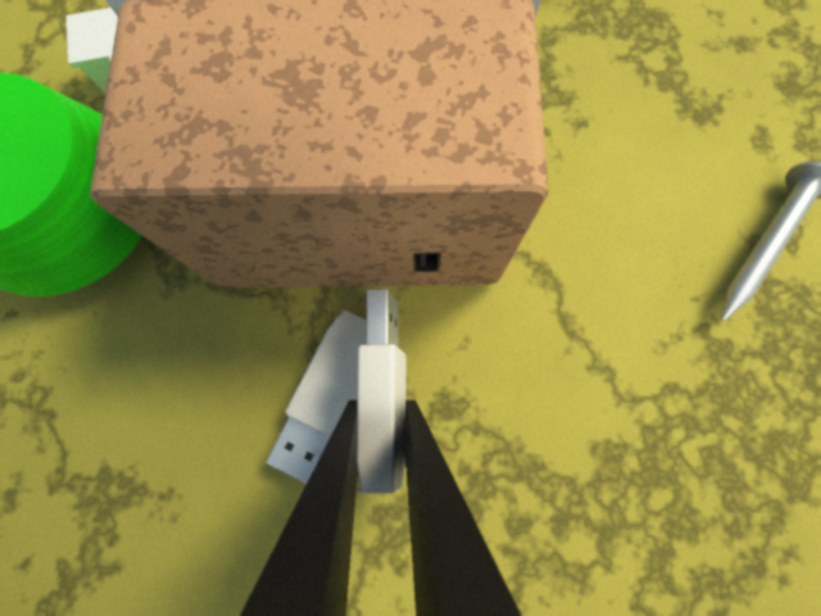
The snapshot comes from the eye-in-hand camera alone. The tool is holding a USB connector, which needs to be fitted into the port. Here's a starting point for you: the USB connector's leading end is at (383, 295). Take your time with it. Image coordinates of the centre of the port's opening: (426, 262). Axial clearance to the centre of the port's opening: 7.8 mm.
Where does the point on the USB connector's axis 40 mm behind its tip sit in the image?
(382, 486)
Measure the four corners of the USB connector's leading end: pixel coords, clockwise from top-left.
(366, 289), (387, 288), (398, 301), (379, 302)
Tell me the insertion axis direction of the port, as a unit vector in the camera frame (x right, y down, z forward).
[-0.01, -0.97, 0.23]
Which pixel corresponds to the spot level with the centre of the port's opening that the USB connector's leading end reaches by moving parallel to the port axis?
(383, 262)
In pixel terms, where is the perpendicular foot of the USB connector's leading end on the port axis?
(427, 296)
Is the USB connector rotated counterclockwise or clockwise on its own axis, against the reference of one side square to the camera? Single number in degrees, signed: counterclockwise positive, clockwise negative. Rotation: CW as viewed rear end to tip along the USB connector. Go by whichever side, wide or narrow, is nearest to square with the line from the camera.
13
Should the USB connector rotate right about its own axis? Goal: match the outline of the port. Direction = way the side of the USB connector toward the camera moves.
Yes
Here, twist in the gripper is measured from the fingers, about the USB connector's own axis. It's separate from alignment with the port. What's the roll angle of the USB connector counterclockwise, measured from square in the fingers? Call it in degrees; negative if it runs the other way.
13
